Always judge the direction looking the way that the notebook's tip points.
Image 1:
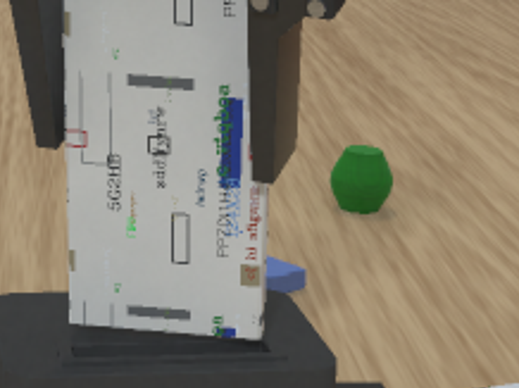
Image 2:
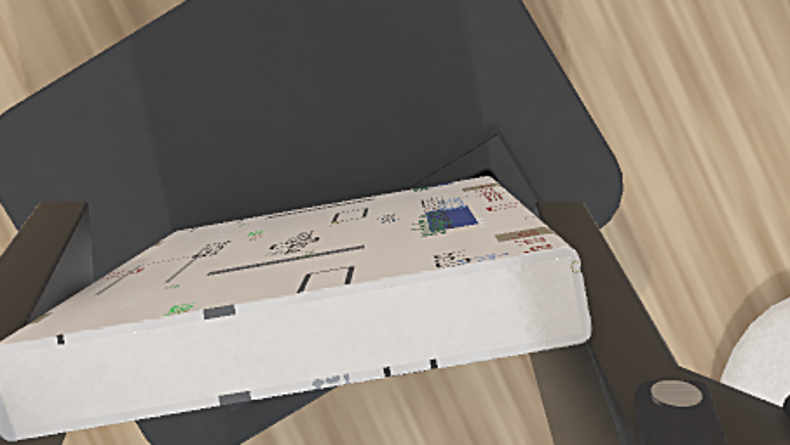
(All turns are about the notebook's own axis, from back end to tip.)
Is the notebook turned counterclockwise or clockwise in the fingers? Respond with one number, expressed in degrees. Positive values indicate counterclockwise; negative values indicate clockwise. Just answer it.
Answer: +10
